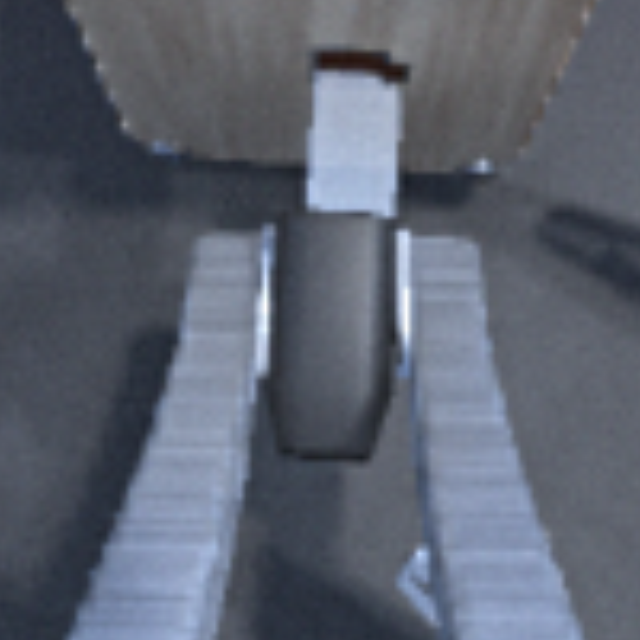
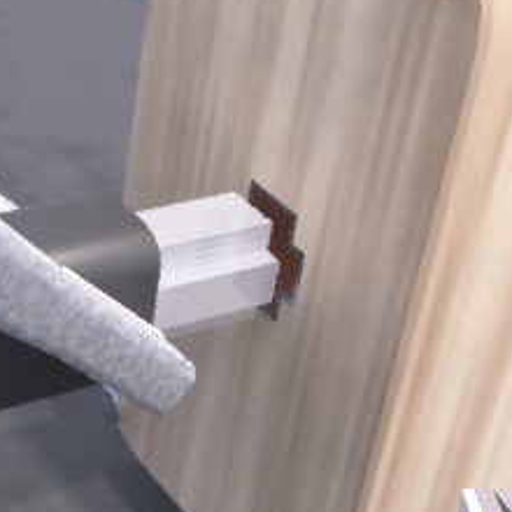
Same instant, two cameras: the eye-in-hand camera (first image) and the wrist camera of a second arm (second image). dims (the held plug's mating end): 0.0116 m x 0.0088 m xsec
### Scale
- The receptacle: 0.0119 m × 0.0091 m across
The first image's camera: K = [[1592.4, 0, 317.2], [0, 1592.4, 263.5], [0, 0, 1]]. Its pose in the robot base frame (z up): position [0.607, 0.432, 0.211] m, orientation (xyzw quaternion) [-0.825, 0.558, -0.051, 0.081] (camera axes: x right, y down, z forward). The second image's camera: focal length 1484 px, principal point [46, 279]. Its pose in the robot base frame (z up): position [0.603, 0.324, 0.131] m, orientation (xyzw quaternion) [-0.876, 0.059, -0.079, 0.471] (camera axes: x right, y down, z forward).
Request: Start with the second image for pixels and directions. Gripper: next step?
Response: It's lined up and straight, so push it straight in.
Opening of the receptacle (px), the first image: [350, 69]
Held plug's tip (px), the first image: [347, 89]
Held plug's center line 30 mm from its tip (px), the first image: [329, 373]
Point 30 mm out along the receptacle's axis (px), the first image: [332, 352]
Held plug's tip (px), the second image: [246, 254]
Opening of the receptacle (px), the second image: [264, 251]
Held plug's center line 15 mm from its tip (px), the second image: [124, 282]
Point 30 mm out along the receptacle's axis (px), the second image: [11, 310]
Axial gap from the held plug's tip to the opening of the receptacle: 2.2 mm
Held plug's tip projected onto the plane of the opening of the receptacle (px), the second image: [263, 250]
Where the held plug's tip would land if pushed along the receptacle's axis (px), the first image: [349, 69]
